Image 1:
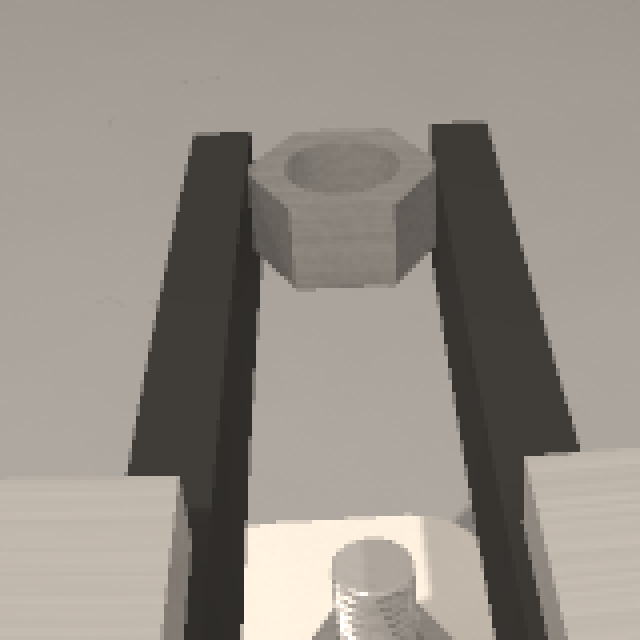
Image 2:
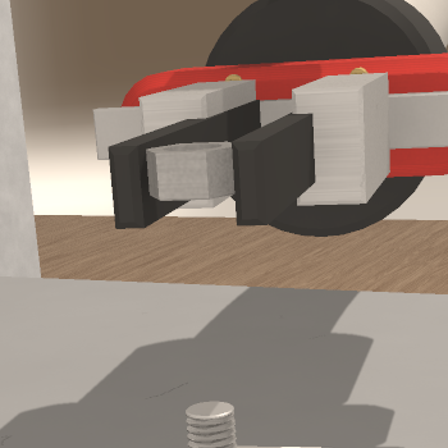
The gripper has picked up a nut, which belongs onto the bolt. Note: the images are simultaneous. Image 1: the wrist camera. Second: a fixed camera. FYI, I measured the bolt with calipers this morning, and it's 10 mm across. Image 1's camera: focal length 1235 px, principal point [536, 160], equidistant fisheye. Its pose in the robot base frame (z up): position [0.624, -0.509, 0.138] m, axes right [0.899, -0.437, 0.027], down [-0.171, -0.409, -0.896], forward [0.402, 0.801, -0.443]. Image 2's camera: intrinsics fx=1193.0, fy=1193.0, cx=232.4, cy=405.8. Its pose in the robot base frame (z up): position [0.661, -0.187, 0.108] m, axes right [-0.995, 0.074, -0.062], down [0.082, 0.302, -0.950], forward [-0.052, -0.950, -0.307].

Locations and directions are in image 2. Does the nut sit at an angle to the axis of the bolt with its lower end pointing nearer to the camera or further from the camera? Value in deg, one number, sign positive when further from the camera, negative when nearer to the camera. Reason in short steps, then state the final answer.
If it were straight, the nut would be seen about 82° from end-on
It's seen about 82° from end-on
Its rear end leans 82 - 82 = 0°
Final answer: 0
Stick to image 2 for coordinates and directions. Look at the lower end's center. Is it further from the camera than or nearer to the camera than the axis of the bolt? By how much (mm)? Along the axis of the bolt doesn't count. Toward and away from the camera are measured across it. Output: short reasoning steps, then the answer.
Image 2: lower end at [195, 193], bolt at [209, 408]
Image 1: lower end at [345, 245], bolt at [372, 564]
Let g be the gap along the axis, d the offset away from image 2's camera, and s the offset to the right in image 2
s ≈ 0.3 mm
In image 2 it looks 39.9 mm out along the axis: 0.95 g + 0.31 d = 39.9
In image 1 it looks 30.6 mm out along the axis: 0.71 g - 0.68 d - 0.18 s = 30.6
Solving: g = 42.3 mm, d = -0.9 mm
Final answer: 0.9 mm nearer
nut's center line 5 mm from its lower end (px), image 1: [343, 199]
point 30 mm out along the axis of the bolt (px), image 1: [357, 354]
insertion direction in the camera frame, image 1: [-0.03, 0.90, 0.44]
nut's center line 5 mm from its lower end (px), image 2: [193, 166]
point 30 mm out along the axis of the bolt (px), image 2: [198, 258]
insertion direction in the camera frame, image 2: [0.06, 0.95, 0.31]
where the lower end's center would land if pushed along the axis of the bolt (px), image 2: [211, 410]
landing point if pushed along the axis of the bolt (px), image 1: [367, 559]
